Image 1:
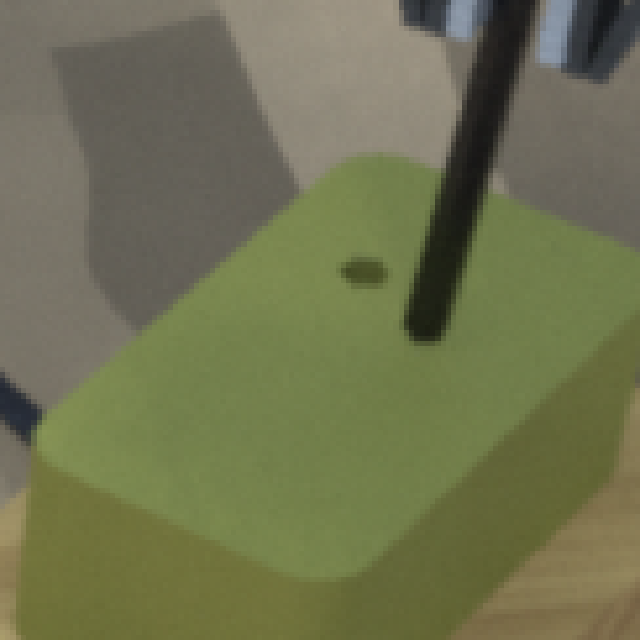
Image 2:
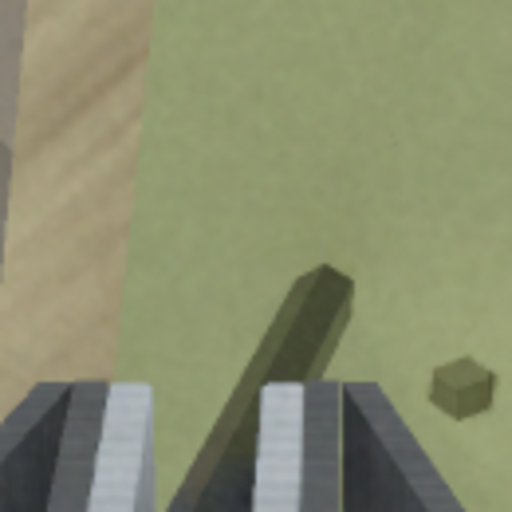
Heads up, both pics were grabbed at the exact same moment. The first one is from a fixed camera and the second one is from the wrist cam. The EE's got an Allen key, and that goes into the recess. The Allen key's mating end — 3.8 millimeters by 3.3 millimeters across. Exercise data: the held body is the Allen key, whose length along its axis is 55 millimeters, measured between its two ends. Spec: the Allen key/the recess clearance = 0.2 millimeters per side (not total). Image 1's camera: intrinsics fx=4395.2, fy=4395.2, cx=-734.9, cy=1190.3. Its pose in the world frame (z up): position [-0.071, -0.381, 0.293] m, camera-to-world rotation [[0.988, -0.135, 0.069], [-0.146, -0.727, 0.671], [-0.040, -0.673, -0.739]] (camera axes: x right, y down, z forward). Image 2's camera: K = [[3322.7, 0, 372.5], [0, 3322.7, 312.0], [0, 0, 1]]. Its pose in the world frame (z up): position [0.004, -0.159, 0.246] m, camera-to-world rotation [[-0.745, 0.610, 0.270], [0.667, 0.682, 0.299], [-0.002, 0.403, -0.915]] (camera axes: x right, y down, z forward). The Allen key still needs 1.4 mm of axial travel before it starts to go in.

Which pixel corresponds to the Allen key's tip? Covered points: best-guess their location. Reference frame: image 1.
(424, 329)
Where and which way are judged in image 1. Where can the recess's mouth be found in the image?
(365, 270)
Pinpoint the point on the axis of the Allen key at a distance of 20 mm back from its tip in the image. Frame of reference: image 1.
(473, 151)
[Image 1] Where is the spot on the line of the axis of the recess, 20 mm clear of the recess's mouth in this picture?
(401, 62)
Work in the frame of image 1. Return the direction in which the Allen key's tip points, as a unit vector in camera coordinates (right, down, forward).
[0.03, 0.52, 0.86]
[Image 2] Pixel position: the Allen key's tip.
(325, 294)
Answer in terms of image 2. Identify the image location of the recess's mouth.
(462, 391)
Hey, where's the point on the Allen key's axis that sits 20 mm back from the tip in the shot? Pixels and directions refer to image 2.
(275, 390)
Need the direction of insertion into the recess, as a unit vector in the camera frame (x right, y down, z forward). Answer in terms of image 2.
[0.00, -0.40, 0.92]
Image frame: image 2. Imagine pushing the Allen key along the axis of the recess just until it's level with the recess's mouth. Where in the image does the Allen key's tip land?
(325, 285)
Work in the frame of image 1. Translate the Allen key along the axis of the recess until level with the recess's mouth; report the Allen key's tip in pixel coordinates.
(421, 342)
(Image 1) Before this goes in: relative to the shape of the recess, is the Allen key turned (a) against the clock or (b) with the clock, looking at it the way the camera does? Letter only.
a
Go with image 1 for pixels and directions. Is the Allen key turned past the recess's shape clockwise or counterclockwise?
counterclockwise
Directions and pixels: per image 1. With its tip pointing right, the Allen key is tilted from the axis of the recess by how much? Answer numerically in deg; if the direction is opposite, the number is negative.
-3
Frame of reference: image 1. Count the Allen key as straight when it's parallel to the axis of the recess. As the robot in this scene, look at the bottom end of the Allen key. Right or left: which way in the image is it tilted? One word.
left
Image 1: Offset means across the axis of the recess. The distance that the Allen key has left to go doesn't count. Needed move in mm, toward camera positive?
-8.8 mm
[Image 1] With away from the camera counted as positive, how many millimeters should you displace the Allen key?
8.8 mm
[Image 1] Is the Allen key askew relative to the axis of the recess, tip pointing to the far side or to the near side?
Far side
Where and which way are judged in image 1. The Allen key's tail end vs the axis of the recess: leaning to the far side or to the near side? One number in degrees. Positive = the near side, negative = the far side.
11
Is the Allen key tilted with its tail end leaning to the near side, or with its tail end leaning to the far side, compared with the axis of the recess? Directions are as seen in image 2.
Near side
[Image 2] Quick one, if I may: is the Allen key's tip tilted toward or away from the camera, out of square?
Away
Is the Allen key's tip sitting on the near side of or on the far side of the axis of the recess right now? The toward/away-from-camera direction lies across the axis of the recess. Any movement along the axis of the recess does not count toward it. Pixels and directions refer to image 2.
Near side
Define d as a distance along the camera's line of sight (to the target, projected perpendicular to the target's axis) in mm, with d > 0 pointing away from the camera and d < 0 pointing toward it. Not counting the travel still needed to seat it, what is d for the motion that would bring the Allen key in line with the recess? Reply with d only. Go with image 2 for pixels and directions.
6.8
